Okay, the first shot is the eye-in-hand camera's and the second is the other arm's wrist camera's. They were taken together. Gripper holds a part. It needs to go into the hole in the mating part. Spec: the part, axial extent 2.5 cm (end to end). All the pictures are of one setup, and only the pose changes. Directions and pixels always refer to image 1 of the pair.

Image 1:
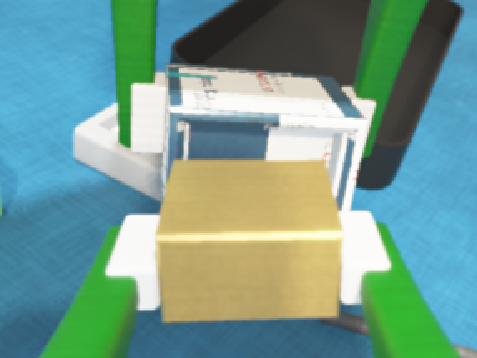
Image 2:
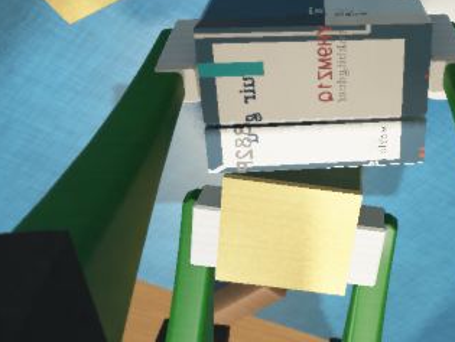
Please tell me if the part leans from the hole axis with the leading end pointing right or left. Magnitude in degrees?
7.0° right
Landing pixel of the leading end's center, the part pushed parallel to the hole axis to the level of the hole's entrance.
(245, 177)

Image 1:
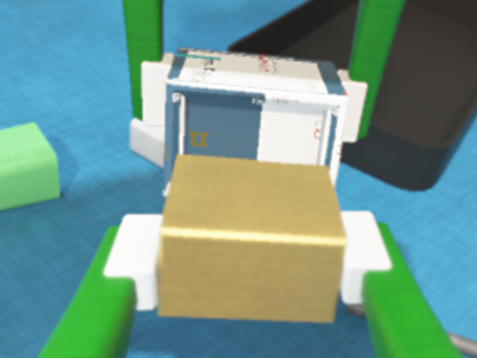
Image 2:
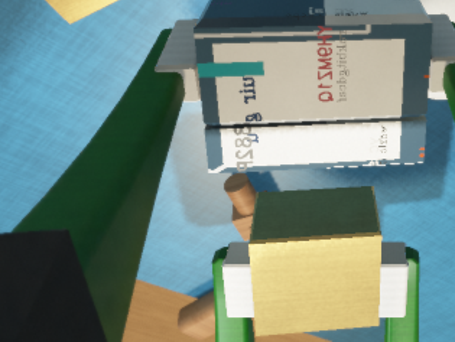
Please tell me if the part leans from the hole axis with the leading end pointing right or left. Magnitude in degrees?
0.0°
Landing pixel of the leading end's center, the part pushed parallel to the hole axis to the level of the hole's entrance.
(250, 150)
